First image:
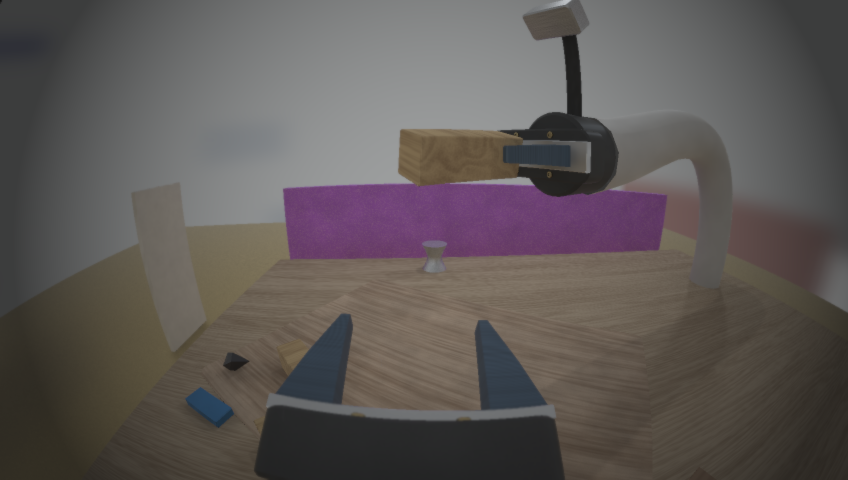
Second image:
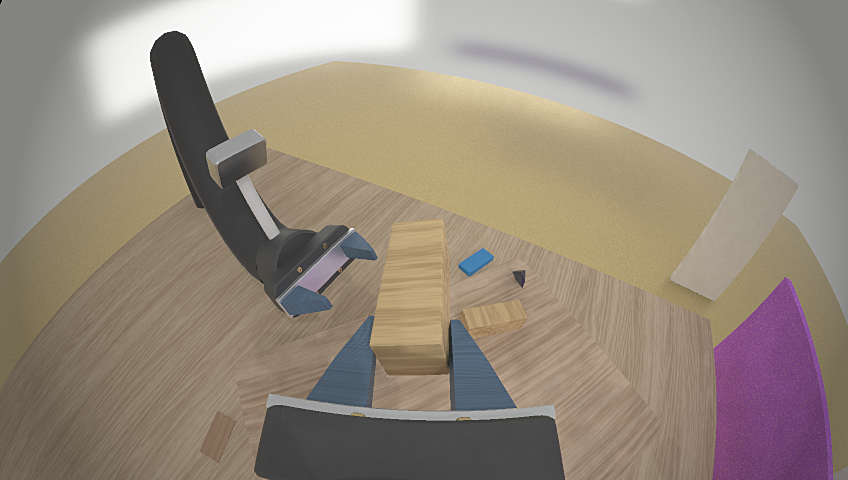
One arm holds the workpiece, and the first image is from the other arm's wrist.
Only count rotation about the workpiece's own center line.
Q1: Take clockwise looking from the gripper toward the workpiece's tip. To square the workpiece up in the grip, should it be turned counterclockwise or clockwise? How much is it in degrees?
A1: 13° clockwise
